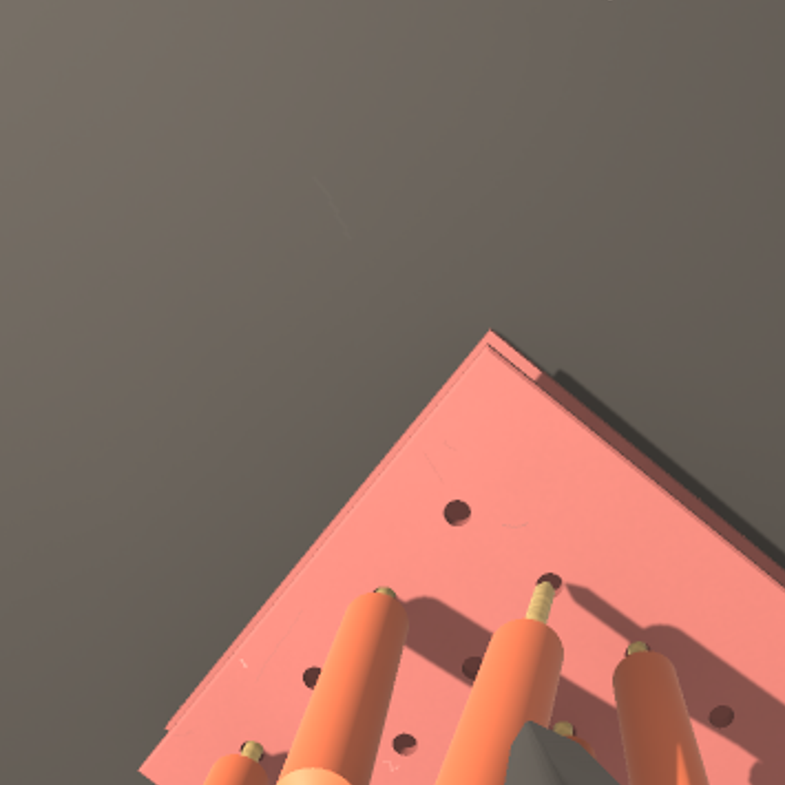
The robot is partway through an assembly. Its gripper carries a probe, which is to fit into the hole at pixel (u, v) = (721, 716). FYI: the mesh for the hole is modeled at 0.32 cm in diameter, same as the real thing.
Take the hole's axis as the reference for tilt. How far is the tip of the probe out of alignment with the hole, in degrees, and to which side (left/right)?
7 degrees, right
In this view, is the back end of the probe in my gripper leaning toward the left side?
Yes
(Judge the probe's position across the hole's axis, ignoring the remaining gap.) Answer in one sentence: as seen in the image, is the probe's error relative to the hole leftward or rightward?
Its error is leftward.
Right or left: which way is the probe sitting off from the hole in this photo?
left
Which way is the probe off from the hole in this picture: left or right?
left
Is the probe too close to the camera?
Yes.
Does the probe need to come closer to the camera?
No.
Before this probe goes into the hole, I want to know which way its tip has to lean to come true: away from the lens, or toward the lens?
Toward the lens
